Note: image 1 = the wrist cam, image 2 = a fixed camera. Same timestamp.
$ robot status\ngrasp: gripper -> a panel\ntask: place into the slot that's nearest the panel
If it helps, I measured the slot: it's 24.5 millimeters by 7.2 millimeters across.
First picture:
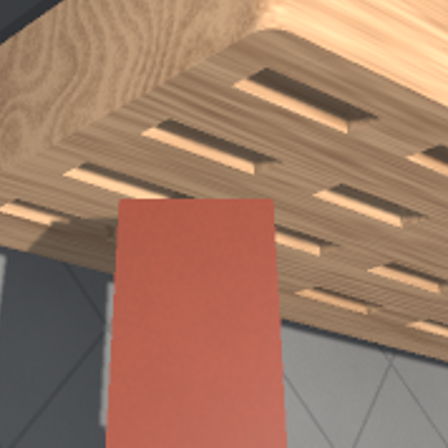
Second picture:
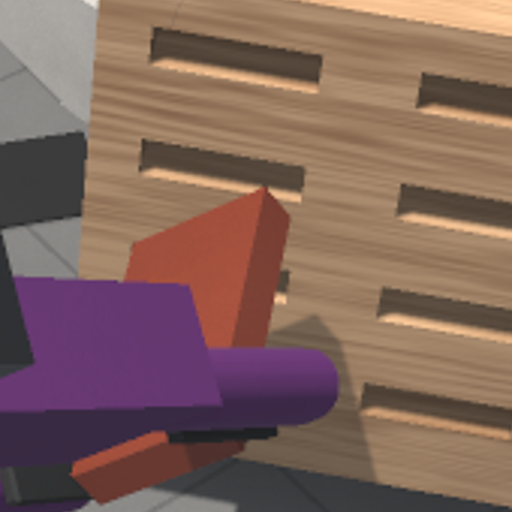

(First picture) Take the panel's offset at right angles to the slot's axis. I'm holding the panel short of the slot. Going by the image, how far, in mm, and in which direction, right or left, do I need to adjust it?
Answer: 3 mm, right
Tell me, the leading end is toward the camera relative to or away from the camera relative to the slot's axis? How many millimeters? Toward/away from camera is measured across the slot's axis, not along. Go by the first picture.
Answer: Away, 4 mm
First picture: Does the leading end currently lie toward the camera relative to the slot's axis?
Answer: No
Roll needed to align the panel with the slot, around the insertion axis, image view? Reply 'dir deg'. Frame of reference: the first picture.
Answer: cw 41
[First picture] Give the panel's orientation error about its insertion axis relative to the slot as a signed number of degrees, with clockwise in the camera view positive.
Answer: -41°
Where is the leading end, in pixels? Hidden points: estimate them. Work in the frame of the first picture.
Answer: (196, 205)
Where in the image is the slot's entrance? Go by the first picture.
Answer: (213, 148)
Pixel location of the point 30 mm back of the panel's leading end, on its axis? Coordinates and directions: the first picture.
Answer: (196, 427)
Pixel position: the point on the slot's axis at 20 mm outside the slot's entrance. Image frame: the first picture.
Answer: (215, 280)
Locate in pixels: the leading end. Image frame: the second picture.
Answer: (211, 229)
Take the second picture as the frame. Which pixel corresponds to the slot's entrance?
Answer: (221, 170)
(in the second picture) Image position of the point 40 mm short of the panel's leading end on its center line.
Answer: (164, 431)
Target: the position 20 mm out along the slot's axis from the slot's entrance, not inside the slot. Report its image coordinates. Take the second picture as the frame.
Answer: (199, 263)
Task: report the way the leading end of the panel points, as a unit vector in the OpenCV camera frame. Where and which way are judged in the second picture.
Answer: [0.14, -0.61, 0.78]
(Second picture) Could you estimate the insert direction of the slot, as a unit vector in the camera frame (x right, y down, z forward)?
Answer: [0.14, -0.61, 0.78]
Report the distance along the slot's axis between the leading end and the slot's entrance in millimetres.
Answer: 8 mm
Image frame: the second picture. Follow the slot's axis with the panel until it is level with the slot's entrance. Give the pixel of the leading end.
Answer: (220, 193)
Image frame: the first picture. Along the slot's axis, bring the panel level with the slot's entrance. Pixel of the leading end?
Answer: (196, 157)
